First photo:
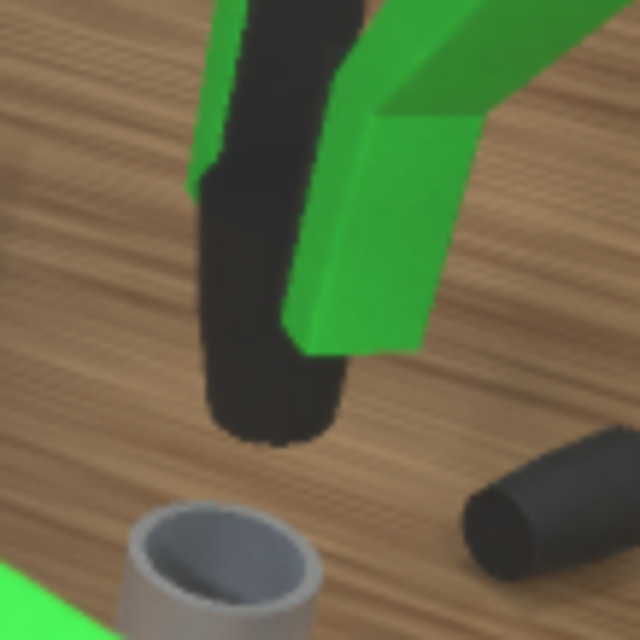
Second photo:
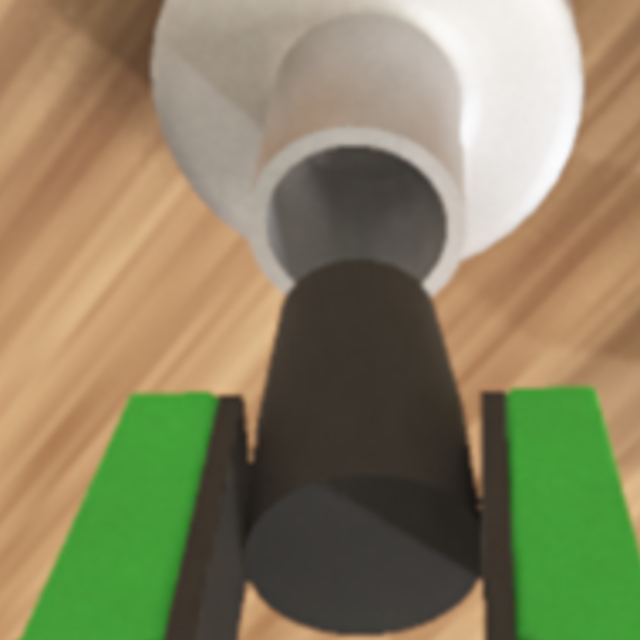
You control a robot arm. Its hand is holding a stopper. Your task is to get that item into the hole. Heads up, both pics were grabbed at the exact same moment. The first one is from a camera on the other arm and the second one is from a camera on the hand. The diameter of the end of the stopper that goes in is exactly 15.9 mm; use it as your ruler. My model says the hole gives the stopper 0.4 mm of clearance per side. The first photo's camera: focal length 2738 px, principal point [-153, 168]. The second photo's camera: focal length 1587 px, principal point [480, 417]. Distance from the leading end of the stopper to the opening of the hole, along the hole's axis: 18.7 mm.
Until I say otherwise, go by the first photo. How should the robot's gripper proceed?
Swing the stopper's rear end 6° to the right and 6° further from the camera, pivoting on its tip. Move the stopper 0.19 cm to the left. Then slide it straight in.
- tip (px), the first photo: [272, 407]
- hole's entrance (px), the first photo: [225, 555]
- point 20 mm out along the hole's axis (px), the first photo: [255, 392]
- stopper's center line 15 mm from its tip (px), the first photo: [279, 284]
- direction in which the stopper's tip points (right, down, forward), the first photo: [0.03, 0.85, 0.53]
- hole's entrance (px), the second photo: [357, 227]
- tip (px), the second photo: [357, 322]
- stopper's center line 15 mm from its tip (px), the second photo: [362, 451]
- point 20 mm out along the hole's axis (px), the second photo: [347, 347]
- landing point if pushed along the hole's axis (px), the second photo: [366, 211]
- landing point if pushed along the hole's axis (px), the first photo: [243, 560]
